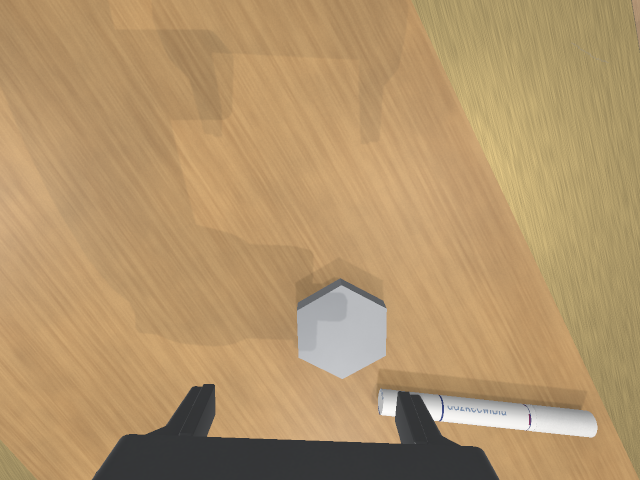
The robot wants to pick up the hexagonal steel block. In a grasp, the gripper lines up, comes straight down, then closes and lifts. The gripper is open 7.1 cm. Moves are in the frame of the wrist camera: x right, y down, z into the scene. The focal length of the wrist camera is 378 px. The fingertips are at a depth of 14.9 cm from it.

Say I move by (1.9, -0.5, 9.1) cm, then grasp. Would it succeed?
Yes

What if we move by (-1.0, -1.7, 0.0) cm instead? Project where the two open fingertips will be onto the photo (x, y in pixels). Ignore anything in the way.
(190, 354) and (371, 361)

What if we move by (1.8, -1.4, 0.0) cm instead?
(262, 363) and (442, 370)

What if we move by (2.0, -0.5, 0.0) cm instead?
(265, 386) and (445, 393)

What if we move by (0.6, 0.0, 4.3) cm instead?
(251, 363) and (391, 368)
